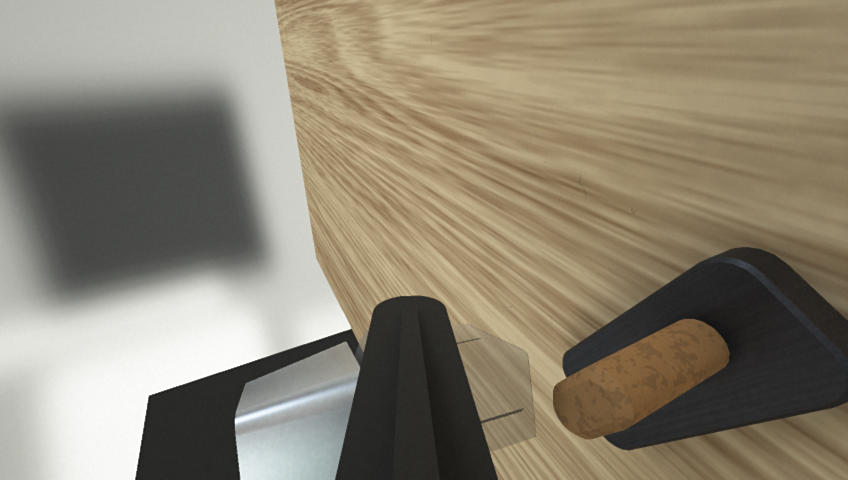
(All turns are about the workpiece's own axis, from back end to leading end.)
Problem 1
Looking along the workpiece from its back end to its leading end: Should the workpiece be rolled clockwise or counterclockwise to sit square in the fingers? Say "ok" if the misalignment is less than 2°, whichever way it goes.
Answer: Clockwise

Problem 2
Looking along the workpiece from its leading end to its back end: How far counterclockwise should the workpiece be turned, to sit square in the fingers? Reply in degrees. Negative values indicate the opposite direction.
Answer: 14
